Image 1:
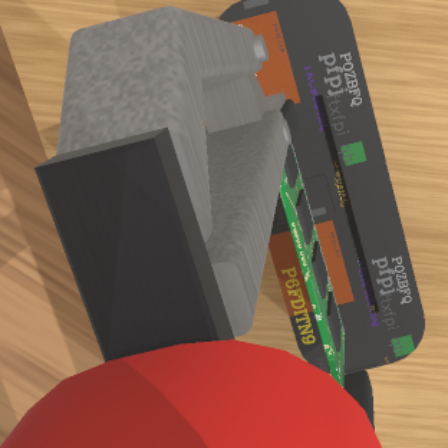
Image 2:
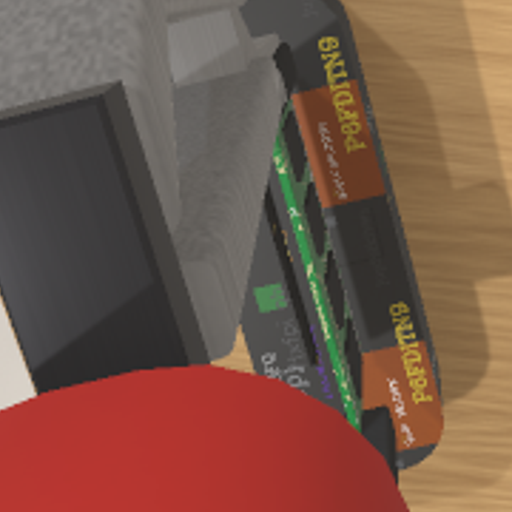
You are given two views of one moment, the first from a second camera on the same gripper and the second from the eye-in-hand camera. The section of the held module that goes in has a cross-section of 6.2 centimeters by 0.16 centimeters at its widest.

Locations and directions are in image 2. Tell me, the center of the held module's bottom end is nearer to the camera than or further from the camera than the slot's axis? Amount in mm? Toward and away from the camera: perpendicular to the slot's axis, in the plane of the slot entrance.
7.0 mm nearer

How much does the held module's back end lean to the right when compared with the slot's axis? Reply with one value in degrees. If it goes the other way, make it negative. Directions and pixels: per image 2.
1

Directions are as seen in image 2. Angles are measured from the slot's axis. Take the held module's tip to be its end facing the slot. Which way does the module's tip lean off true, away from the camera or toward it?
Away
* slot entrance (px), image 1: (347, 208)
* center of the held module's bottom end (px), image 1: (313, 229)
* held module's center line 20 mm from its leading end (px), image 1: (308, 255)
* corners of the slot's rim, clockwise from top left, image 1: (314, 99), (322, 97), (378, 309), (371, 311)
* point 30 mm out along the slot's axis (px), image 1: (350, 242)
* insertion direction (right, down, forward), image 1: [-0.03, -0.22, 0.97]
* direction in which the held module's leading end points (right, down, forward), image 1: [0.00, -0.24, 0.97]
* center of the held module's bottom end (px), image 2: (320, 215)
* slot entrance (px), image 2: (276, 229)
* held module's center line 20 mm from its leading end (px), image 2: (314, 250)
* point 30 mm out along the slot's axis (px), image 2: (256, 288)
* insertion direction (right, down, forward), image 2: [0.03, -0.26, 0.97]
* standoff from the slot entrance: 4.0 mm
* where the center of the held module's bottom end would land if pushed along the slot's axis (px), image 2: (321, 208)
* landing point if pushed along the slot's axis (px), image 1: (313, 224)

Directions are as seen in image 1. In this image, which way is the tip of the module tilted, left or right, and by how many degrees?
Right, 2 degrees

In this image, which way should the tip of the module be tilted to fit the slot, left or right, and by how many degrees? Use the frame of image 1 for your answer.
Left, 2 degrees
